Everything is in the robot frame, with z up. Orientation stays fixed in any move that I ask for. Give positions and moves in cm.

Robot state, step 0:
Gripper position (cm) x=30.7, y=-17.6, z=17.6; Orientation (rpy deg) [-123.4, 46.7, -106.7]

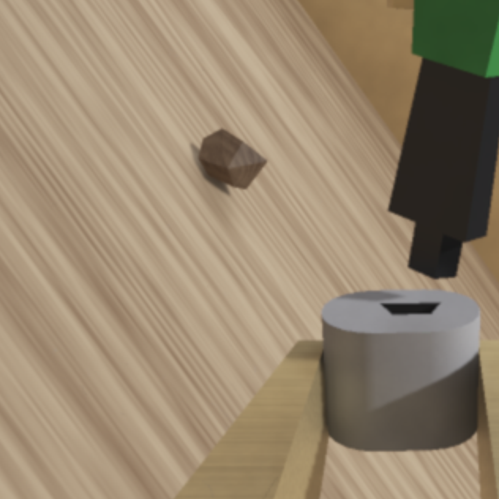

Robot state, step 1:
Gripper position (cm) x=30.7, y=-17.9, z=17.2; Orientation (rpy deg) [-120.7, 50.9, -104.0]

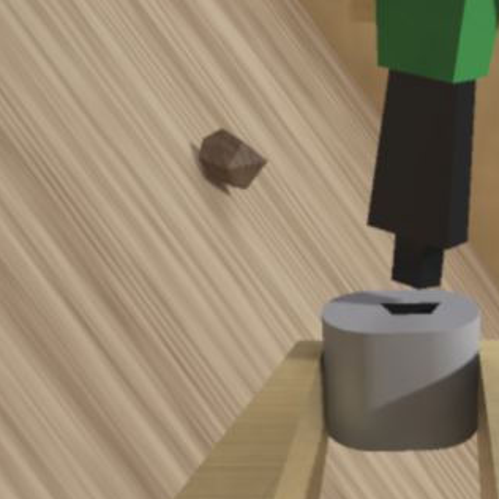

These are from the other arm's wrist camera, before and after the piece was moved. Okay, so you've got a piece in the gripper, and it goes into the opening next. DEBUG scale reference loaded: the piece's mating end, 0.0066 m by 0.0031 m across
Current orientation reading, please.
[-120.7, 50.9, -104.0]
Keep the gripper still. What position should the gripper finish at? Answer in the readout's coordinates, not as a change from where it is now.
x=30.7, y=-17.9, z=17.2
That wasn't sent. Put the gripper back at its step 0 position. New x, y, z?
x=30.7, y=-17.6, z=17.6
